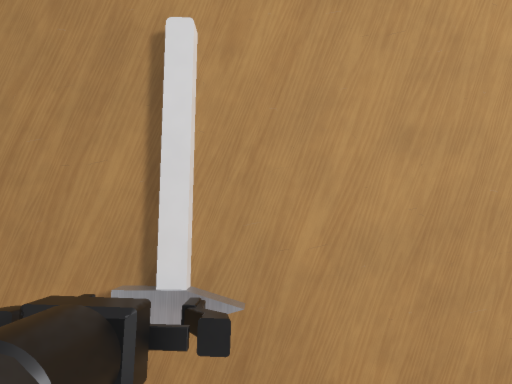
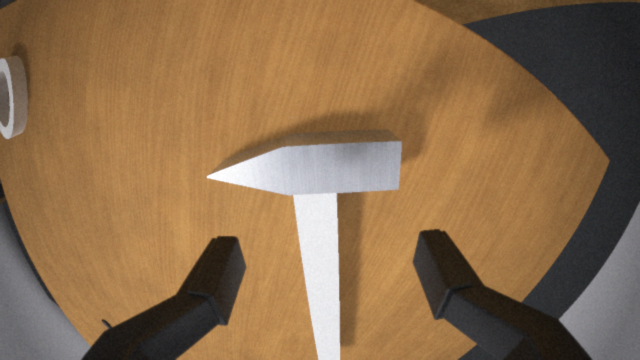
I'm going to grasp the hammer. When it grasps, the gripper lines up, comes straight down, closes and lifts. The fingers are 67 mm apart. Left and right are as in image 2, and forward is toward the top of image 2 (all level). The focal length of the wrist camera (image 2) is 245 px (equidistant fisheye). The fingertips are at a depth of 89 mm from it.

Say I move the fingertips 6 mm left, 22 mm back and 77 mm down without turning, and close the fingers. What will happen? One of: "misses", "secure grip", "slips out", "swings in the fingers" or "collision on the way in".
secure grip

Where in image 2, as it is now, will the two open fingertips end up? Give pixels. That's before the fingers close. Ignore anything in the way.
(269, 202) and (365, 199)

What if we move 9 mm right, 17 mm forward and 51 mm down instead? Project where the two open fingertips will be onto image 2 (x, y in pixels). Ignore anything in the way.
(281, 164) and (406, 160)

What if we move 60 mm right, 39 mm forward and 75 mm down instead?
(371, 115) and (467, 118)
